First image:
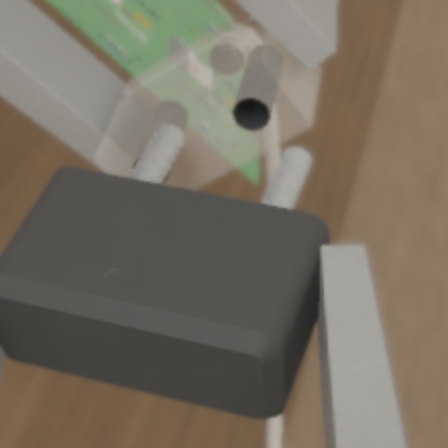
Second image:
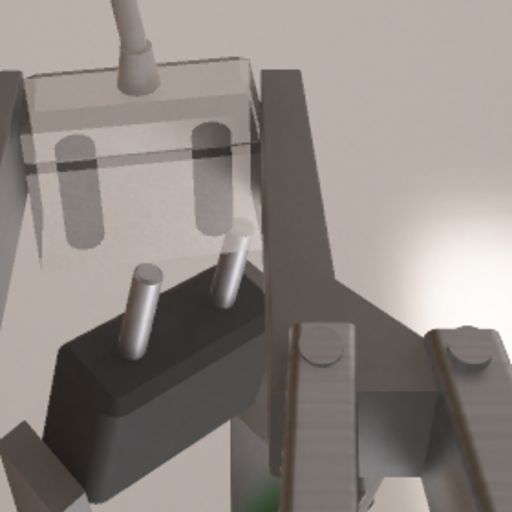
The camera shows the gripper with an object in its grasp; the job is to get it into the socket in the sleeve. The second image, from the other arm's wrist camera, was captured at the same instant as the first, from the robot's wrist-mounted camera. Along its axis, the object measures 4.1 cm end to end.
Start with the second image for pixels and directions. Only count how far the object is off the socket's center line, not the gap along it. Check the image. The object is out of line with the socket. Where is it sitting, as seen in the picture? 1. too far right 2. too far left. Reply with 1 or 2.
1
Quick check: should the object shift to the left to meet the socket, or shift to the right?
It should shift to the left.
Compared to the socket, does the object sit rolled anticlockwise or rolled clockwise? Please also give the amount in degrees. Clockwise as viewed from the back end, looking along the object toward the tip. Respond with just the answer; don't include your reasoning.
clockwise, 36°
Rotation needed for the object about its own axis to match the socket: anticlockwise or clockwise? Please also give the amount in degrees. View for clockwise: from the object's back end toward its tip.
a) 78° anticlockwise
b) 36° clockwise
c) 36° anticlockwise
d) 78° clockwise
c
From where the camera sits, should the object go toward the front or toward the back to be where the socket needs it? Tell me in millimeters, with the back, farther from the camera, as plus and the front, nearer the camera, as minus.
-1 mm
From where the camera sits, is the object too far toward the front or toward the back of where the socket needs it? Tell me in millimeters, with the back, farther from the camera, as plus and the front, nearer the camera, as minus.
+1 mm
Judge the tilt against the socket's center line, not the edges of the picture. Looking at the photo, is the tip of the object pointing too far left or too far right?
It's pointing too far right.
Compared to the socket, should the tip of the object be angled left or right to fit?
Left.
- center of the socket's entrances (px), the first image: (200,143)
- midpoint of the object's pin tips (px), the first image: (234,144)
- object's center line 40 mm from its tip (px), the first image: (129,353)
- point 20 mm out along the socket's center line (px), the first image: (174,221)
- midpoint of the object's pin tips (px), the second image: (197,247)
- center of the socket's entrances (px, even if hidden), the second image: (150,229)
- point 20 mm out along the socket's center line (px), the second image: (158,324)
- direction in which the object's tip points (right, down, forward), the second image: [0.20, -0.85, -0.49]
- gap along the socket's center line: 5 mm
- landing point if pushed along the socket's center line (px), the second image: (196,221)
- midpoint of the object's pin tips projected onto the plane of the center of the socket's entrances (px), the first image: (239,126)
